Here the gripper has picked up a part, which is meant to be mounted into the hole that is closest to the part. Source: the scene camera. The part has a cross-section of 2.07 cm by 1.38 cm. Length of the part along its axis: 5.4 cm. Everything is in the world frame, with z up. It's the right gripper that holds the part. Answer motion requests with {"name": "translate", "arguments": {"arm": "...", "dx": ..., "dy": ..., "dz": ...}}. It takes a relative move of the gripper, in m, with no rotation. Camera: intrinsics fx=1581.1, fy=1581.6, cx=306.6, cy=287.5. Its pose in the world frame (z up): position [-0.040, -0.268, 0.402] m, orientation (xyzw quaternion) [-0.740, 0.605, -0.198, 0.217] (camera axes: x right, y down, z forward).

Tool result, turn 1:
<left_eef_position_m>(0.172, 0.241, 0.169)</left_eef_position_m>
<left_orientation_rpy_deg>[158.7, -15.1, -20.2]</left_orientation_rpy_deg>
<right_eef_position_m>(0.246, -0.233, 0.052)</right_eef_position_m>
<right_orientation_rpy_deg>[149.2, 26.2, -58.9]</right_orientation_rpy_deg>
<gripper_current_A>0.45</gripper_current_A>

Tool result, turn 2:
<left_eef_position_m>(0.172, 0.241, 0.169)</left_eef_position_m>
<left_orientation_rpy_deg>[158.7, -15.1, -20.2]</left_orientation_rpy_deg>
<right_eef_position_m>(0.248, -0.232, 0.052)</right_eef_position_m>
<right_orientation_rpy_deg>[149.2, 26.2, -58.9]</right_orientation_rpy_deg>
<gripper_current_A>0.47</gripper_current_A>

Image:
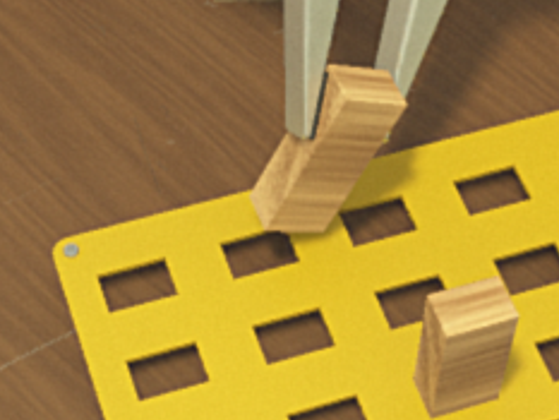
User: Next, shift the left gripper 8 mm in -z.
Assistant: {"name": "translate", "arguments": {"arm": "left", "dx": 0.000, "dy": 0.000, "dz": -0.008}}
